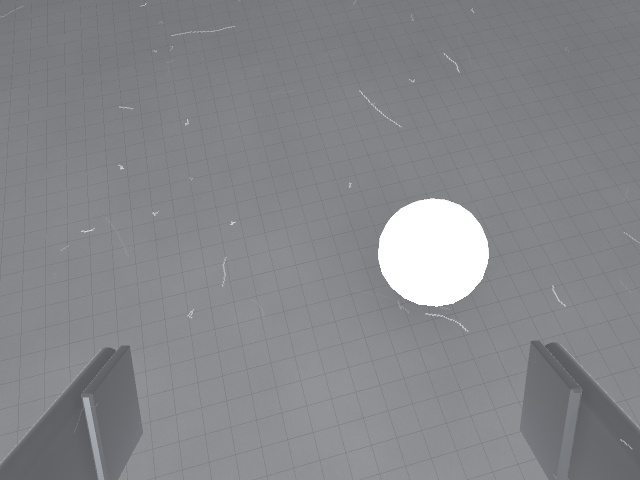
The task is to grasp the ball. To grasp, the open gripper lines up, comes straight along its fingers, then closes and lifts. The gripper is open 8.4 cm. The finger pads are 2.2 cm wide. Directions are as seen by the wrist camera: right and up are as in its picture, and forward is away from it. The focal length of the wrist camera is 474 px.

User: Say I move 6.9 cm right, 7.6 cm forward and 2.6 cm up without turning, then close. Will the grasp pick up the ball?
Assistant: No
